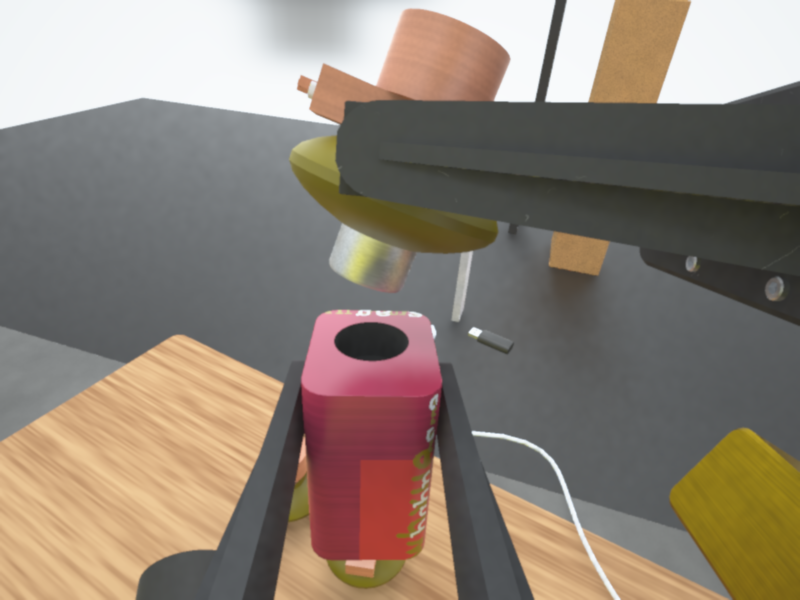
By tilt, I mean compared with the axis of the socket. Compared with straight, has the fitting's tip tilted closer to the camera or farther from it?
Closer to the camera.
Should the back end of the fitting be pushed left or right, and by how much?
Left, 19°
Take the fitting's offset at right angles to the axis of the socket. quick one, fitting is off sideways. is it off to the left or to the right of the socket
to the left
